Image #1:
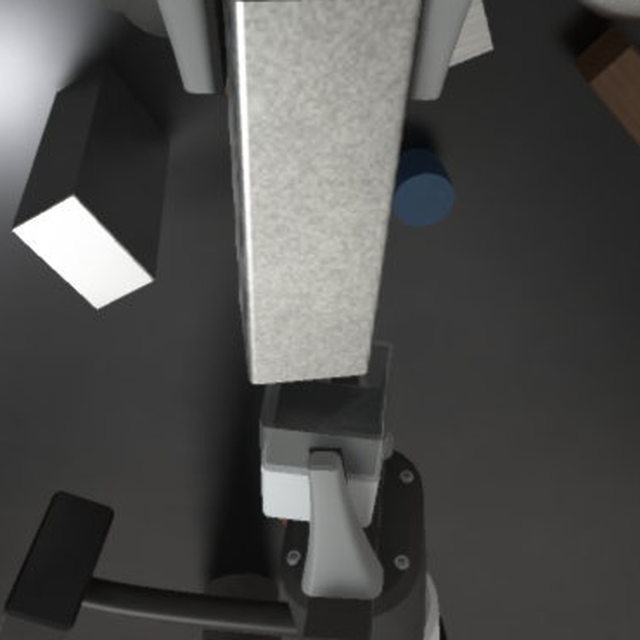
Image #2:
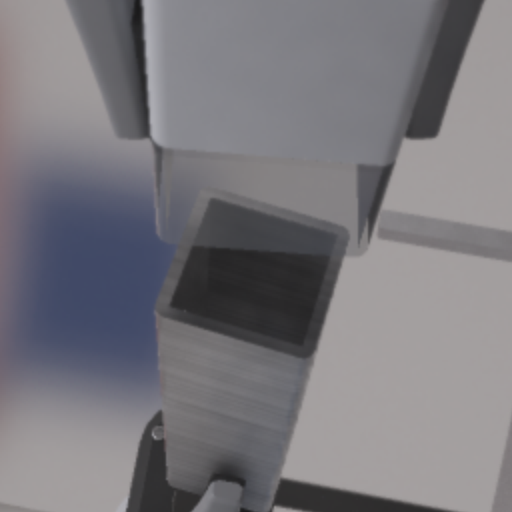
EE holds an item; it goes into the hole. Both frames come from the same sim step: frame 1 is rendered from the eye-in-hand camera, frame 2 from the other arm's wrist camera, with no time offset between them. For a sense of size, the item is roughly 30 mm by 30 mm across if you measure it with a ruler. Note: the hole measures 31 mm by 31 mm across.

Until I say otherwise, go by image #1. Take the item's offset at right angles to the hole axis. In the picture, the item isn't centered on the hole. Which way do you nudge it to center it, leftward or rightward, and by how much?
Rightward, 8.1 mm
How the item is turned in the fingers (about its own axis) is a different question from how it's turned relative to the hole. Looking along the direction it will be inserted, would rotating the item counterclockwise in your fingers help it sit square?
No
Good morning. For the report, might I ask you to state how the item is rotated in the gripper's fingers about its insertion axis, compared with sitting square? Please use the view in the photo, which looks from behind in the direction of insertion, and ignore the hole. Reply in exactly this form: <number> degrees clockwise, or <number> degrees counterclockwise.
9 degrees counterclockwise
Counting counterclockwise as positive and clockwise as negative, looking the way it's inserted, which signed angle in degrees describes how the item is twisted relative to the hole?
15°
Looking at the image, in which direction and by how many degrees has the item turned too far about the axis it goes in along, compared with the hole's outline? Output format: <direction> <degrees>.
counterclockwise 15
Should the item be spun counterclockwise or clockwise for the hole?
Clockwise
